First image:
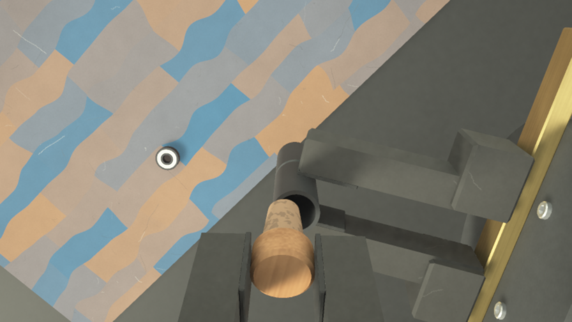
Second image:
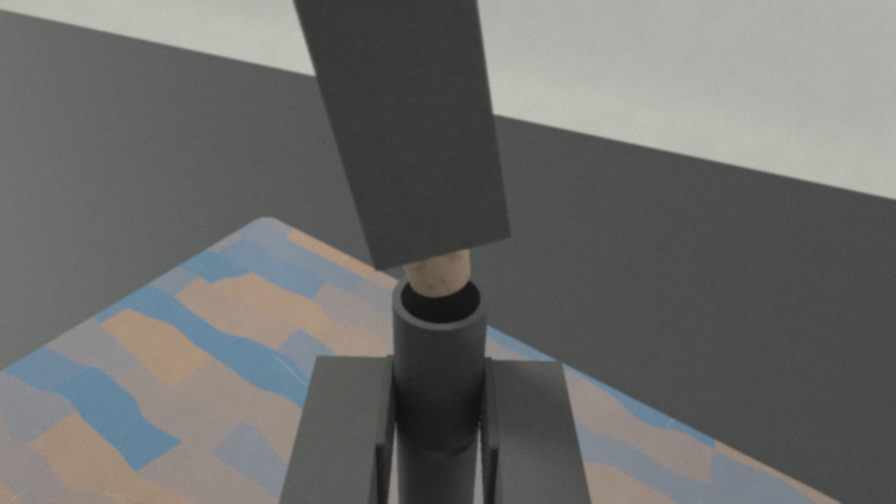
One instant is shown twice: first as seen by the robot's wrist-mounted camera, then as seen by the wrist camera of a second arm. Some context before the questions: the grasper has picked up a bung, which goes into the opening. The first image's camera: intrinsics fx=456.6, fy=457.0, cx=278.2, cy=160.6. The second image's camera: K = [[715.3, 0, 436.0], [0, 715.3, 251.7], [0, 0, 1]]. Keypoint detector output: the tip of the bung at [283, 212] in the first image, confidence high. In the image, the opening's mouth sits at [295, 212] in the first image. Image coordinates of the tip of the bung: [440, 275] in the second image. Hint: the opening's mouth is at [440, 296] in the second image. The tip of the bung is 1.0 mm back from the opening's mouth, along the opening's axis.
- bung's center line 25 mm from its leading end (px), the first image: [282, 274]
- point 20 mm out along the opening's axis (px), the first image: [296, 247]
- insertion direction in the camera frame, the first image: [0.03, -0.32, 0.95]
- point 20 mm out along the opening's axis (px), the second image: [443, 175]
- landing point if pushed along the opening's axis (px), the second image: [439, 280]
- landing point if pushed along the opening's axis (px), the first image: [283, 210]

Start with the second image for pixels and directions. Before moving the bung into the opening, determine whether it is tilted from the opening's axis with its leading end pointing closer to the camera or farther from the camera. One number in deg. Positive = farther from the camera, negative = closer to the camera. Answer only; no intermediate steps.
3

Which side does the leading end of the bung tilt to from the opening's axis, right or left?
right

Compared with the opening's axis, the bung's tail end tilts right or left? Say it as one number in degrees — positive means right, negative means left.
-11

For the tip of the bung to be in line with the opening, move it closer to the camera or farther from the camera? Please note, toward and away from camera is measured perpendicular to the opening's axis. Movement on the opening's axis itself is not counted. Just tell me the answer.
closer
